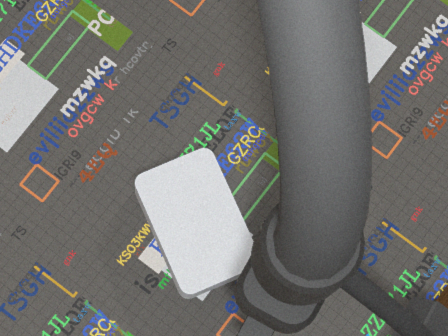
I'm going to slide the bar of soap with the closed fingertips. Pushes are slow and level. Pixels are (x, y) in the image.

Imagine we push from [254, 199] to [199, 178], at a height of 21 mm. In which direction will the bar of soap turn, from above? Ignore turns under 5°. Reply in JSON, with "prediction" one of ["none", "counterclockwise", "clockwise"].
{"prediction": "counterclockwise"}
